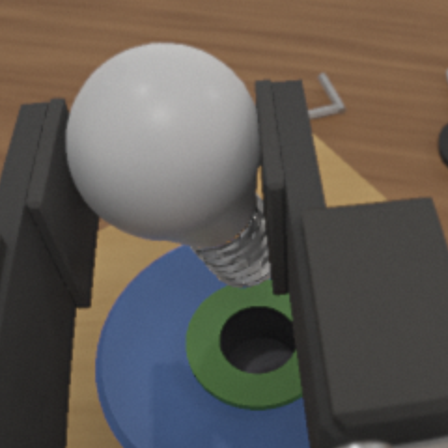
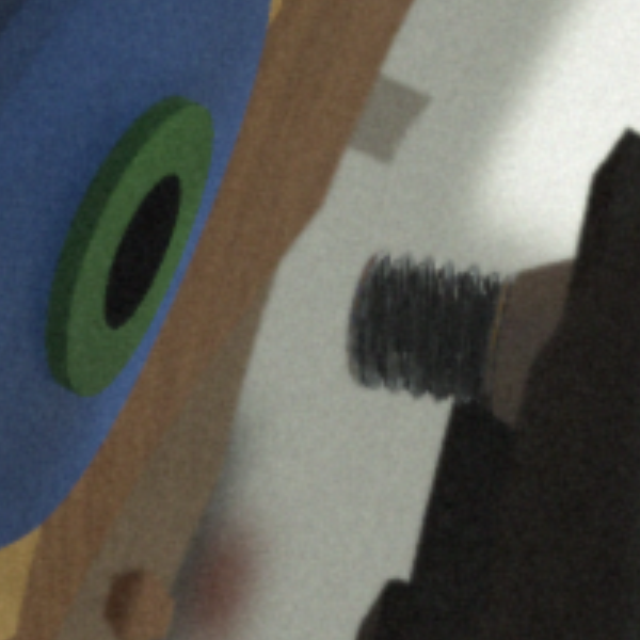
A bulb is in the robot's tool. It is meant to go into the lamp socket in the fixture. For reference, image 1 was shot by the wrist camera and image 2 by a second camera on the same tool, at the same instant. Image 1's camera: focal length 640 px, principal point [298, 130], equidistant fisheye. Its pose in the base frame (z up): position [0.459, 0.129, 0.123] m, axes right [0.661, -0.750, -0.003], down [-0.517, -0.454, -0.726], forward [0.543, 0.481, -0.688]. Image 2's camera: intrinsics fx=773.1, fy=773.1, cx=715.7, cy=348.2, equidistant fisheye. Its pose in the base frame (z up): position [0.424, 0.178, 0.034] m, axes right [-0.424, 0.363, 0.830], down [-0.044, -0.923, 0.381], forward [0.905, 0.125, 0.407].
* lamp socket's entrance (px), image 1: [258, 338]
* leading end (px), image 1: [250, 254]
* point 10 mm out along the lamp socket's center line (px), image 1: [255, 313]
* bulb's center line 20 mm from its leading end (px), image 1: [197, 186]
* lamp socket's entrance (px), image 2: [143, 251]
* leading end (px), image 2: [368, 317]
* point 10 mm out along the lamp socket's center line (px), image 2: [233, 293]
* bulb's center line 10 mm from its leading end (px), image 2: [466, 335]
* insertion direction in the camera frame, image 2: [-0.83, -0.38, -0.41]
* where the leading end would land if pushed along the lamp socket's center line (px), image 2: [164, 224]
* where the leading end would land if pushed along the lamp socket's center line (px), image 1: [257, 320]
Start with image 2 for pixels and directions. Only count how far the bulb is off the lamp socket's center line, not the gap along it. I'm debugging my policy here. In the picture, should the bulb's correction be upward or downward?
Downward
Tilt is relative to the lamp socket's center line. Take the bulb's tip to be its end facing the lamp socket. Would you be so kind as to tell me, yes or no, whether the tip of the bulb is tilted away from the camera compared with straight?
Yes
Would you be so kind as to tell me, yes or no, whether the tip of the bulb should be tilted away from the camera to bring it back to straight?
No
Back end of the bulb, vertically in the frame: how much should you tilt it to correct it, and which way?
12°, down
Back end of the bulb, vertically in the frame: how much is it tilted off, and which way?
12°, up
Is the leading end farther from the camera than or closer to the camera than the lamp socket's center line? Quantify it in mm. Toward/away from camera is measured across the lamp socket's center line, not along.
2.9 mm farther
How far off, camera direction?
2.9 mm too far from the camera.
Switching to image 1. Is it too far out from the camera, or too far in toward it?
Too far out from the camera, 4.3 mm.
